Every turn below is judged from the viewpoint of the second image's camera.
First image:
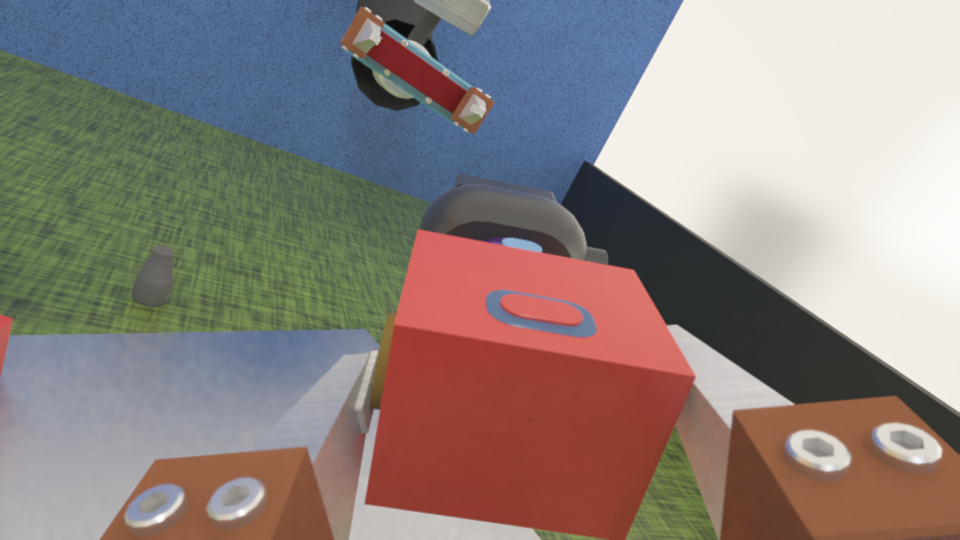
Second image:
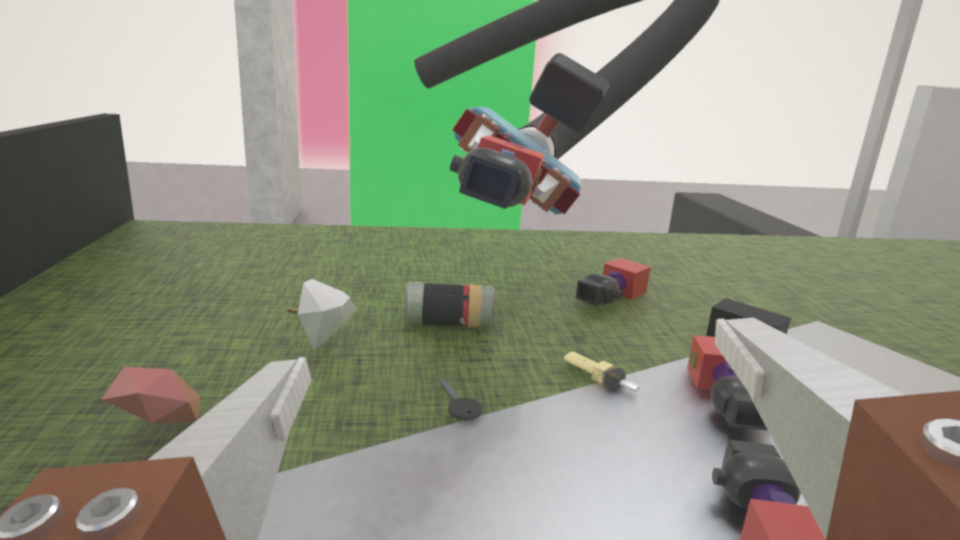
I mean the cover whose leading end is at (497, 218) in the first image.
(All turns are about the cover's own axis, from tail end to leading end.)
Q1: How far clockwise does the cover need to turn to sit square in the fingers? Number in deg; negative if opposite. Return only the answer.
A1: 18
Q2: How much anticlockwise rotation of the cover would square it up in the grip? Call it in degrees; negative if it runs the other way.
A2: -18
